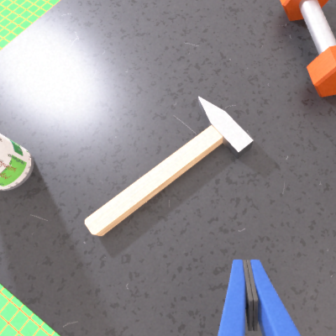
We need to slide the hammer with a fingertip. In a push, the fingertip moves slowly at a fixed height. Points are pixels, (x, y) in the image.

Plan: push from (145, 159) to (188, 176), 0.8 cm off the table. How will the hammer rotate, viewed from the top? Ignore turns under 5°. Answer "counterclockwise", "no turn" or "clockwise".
counterclockwise
